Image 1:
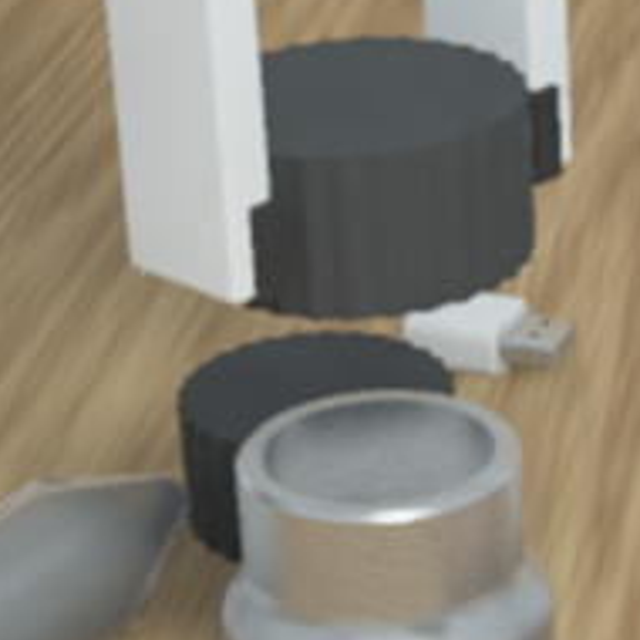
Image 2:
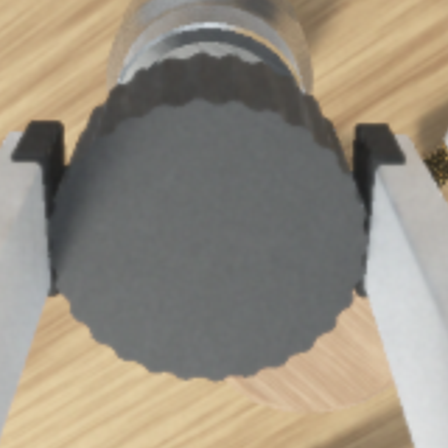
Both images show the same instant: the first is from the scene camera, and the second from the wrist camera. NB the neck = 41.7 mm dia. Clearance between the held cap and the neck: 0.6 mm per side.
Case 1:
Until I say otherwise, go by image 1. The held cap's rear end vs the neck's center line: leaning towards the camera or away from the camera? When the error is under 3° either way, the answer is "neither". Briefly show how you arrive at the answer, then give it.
If it were straight, the held cap would be seen about 67° from end-on
It's seen about 67° from end-on
Its rear end leans 67 - 67 = 0°
Answer: neither
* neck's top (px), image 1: (378, 450)
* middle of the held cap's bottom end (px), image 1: (365, 251)
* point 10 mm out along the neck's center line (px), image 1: (374, 388)
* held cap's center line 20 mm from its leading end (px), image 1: (356, 118)
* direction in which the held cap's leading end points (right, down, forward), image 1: [0.06, 0.90, 0.43]
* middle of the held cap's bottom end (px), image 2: (209, 185)
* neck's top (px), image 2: (209, 121)
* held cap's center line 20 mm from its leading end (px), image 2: (208, 240)
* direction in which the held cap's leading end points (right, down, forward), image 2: [-0.01, -0.40, 0.91]
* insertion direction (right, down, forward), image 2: [-0.01, -0.41, 0.91]
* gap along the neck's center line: 31.4 mm
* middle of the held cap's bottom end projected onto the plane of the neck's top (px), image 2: (209, 121)
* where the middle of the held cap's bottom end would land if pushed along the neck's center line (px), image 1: (378, 450)
